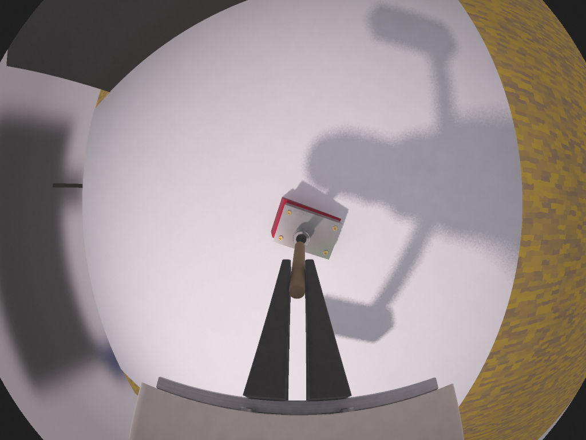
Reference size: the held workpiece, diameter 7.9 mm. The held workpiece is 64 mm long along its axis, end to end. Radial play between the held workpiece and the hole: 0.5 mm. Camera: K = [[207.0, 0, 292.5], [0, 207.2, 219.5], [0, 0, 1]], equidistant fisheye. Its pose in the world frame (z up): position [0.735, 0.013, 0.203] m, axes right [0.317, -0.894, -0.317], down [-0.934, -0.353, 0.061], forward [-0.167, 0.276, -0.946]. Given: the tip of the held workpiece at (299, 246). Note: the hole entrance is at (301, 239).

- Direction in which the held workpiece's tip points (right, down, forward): [0.05, -0.23, 0.97]

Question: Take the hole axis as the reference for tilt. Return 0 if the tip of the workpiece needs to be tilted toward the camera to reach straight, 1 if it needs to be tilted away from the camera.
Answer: 1

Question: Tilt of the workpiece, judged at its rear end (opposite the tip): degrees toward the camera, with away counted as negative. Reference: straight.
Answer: -3°
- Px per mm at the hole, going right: 1.2

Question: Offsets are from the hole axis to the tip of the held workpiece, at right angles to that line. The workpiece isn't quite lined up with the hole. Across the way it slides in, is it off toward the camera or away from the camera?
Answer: away

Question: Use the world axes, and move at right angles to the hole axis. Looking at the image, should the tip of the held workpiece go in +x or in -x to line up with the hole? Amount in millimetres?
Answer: 2.6 mm +x
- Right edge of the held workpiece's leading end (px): (304, 246)

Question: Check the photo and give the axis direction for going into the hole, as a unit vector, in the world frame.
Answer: [0.00, 0.31, -0.95]

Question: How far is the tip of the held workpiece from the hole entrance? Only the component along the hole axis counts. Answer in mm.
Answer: Unclear at this size: probably 7 to 26 mm. A closer look would settle it.

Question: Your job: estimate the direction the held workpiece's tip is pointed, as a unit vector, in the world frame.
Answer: [0.07, 0.30, -0.95]

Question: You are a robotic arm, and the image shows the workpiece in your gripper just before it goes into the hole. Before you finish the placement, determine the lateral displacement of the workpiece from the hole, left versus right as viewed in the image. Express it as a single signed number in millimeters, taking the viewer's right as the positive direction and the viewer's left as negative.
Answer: -1.4 mm

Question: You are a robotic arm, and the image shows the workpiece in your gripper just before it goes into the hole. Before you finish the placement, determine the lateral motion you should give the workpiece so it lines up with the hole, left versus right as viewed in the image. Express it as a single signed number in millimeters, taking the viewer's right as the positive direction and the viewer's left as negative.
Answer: +1.4 mm
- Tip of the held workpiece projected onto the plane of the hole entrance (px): (299, 241)
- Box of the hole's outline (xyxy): [295, 234, 306, 244]
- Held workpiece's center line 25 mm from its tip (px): (299, 259)
